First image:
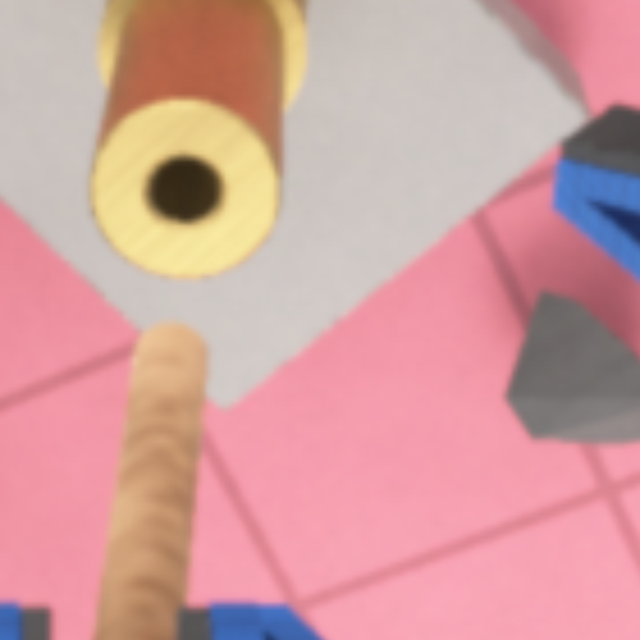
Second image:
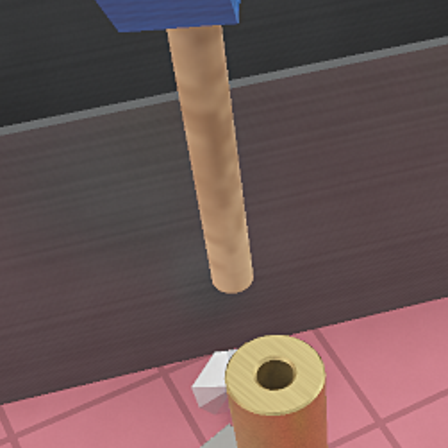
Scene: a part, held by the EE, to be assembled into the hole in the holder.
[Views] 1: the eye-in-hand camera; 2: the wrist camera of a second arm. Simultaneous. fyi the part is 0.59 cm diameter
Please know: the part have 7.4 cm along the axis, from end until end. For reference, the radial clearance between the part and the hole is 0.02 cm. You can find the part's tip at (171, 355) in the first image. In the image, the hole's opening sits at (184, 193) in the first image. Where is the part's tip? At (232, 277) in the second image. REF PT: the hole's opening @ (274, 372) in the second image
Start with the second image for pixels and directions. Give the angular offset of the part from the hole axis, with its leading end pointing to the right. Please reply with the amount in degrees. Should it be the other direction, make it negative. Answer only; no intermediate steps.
0

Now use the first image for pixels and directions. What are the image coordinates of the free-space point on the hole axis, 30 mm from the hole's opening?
(165, 350)

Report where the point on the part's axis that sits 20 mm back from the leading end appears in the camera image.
(156, 482)

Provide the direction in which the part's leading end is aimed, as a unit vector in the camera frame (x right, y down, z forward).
[0.12, -0.47, 0.87]

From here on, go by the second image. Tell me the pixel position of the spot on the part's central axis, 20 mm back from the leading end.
(214, 162)

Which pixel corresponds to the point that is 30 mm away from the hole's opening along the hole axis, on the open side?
(259, 234)

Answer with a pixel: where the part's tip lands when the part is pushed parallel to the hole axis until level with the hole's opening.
(247, 374)

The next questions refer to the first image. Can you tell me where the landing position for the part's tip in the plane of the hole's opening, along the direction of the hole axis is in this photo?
(184, 240)
